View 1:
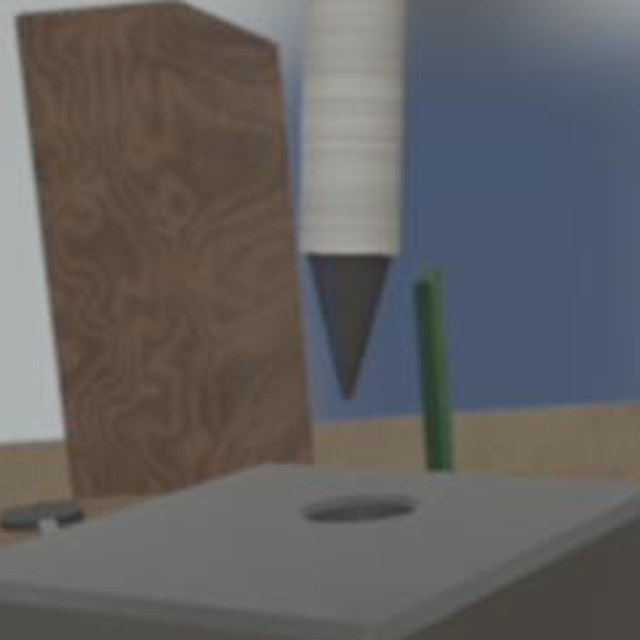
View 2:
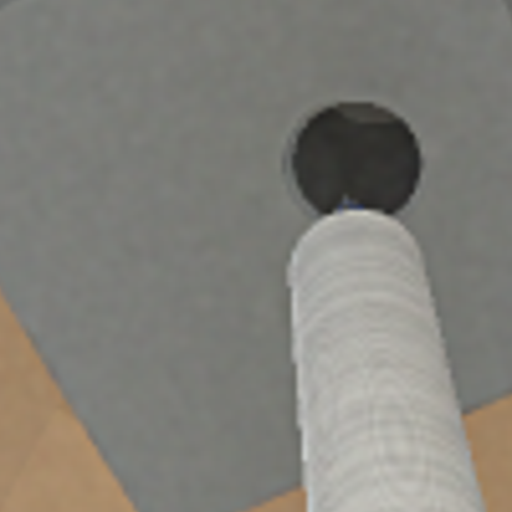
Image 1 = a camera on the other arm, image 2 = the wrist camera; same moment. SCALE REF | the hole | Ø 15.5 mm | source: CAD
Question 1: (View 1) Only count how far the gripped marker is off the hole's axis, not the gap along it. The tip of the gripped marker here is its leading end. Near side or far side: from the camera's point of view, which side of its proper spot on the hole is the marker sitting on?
Far side
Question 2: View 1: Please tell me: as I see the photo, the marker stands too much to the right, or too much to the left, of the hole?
Too much to the left
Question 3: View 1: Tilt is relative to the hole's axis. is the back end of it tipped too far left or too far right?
right
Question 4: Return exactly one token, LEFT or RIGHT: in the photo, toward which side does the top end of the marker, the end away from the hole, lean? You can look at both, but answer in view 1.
RIGHT
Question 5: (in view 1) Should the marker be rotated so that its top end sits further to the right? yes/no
no
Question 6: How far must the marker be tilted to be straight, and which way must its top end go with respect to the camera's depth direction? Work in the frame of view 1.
3 degrees, top end toward the camera
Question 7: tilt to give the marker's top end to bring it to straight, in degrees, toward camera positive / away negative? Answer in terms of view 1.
+3°
